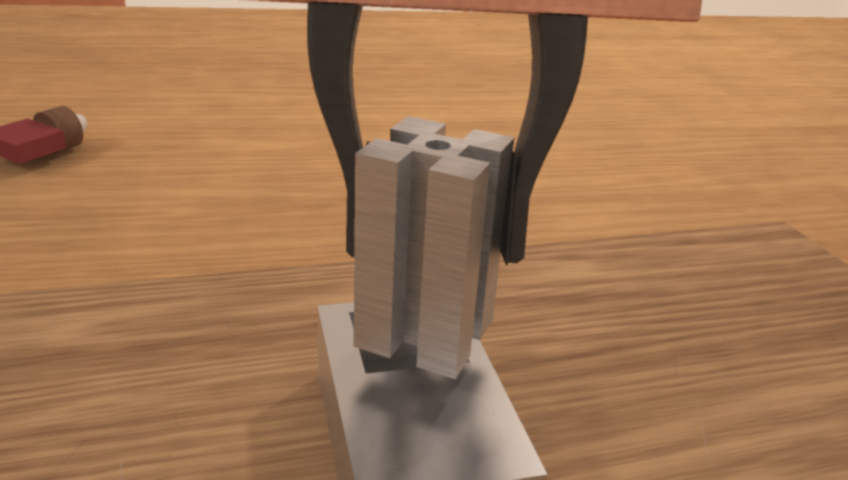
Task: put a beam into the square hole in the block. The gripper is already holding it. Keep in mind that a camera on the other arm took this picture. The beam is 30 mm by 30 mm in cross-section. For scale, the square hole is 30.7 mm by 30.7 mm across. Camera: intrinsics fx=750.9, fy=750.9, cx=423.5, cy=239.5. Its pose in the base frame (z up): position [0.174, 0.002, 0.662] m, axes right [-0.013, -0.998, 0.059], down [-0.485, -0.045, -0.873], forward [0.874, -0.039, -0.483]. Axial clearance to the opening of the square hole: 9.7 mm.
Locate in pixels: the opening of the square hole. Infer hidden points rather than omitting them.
(406, 336)

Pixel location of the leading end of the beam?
(425, 333)

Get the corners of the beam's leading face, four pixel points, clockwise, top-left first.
(400, 293), (492, 320), (455, 379), (353, 346)

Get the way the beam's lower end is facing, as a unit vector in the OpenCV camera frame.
[-0.05, 0.87, 0.49]

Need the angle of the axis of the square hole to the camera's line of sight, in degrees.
53.7°

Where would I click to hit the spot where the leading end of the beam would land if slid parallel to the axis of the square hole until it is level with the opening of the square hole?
(423, 360)

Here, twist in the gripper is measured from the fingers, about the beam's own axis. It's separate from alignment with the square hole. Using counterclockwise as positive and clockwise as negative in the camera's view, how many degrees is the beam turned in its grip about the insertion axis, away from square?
-24.5°

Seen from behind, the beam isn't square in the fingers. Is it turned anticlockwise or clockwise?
clockwise

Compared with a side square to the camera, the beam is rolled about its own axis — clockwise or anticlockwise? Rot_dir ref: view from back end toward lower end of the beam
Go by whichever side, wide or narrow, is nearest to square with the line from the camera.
clockwise

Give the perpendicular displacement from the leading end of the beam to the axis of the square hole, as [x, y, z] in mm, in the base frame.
[11.4, 4.9, 0.0]

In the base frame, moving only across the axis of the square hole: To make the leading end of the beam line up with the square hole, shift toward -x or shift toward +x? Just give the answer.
+x

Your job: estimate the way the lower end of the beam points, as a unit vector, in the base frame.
[0.00, -0.01, -1.00]

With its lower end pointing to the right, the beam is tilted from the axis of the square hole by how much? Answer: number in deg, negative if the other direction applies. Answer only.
0.3

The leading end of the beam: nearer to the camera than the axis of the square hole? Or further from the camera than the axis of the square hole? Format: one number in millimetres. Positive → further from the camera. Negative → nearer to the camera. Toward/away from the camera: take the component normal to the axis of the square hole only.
-11.1

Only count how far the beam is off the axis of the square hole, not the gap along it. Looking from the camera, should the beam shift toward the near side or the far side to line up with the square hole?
Far side
